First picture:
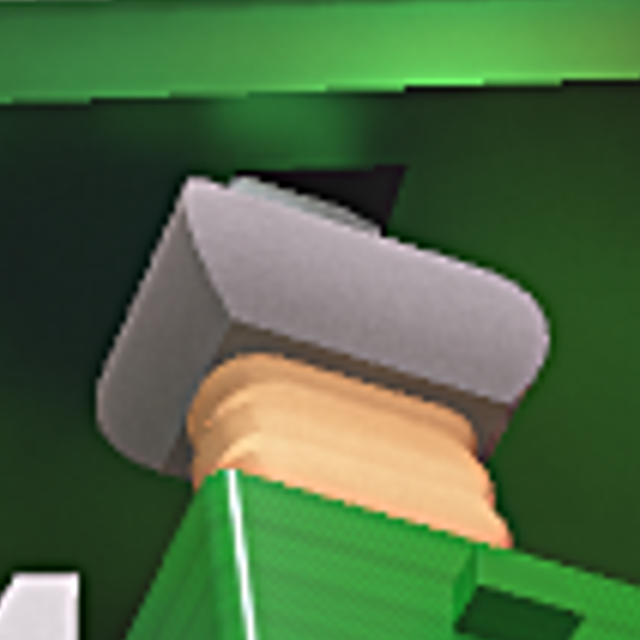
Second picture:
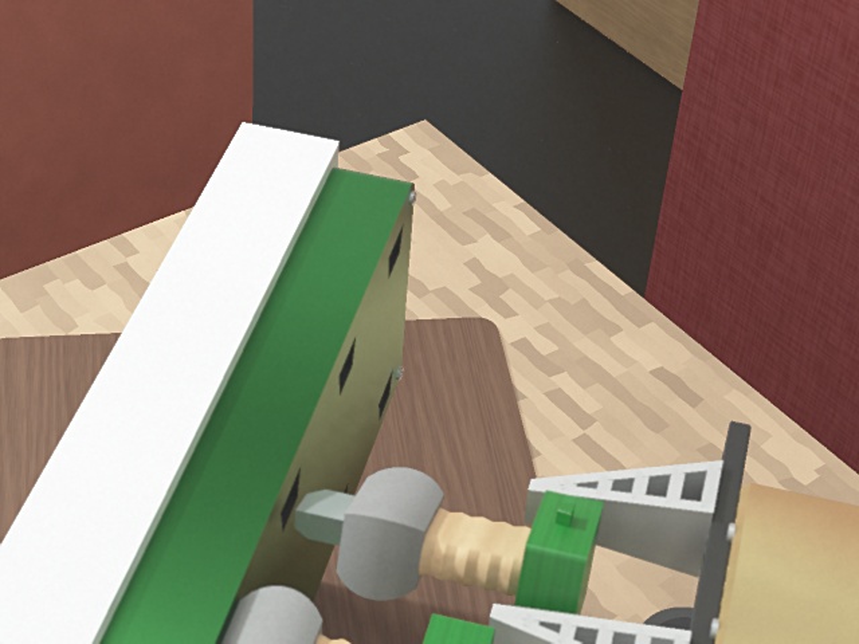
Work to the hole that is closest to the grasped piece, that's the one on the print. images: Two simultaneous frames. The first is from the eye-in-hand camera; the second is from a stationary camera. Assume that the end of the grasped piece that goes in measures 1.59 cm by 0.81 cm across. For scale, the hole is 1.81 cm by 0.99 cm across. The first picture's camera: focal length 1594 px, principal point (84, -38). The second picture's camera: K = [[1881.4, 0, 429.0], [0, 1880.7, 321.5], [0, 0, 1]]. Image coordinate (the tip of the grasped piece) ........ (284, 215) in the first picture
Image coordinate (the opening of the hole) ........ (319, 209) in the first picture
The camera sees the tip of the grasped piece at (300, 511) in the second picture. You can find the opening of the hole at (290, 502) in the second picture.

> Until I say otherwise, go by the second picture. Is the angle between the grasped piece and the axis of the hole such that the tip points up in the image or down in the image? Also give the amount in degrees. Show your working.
Tip at (300, 511)
50 mm back along its center line: (488, 554)
If it were straight, that would be at (488, 554)
The difference has a component of 0.3 px up in the image
At about 3.96 px/mm, that's 0.3 / 3.96 = 0.1 mm
Its back end leans asin(0.1 / 50) = 0° that way
Answer: 0°
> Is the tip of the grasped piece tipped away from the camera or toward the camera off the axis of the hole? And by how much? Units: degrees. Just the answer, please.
away, 1°
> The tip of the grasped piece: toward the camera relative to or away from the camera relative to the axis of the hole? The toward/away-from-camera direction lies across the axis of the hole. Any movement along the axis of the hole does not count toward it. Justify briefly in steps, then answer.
The second picture: tip at (300, 511), hole at (290, 502)
The first picture: tip at (284, 215), hole at (319, 209)
Let g be the gap along the axis, d the offset away from the second picture's camera, and s the offset downward in the second picture
s ≈ 1.9 mm
In the second picture it looks 2.9 mm out along the axis: 0.98 g + 0.19 d = 2.9
In the first picture it looks -0.2 mm out along the axis: 0.54 g + 0.74 d + 0.4 s = -0.2
Solving: g = 3.7 mm, d = -4.0 mm
Answer: toward
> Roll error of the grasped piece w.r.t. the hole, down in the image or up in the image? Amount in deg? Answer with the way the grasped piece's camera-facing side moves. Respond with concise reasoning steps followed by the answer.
Across its tip, its midline runs from (298, 521) to (301, 501)
Matched to the hole, that would run from (299, 519) to (300, 504)
So it's rolled about 22° up in the image
Answer: up, 22°
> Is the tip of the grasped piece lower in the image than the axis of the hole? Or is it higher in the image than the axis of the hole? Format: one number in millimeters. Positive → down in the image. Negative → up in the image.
1.9
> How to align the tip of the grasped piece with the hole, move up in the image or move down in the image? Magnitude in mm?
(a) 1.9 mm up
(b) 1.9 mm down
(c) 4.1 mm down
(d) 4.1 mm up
a
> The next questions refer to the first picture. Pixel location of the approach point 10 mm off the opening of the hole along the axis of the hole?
(334, 262)
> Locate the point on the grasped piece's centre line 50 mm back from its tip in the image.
(363, 576)
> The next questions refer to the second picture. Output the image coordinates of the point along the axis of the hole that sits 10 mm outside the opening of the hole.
(327, 510)
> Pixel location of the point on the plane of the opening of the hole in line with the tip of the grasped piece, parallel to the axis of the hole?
(285, 508)
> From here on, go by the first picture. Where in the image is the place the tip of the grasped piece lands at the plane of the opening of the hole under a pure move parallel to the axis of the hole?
(280, 195)
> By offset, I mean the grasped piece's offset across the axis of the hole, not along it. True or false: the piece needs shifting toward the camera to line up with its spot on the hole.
False
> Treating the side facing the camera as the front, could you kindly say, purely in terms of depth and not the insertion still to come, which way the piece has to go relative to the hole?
Toward the back
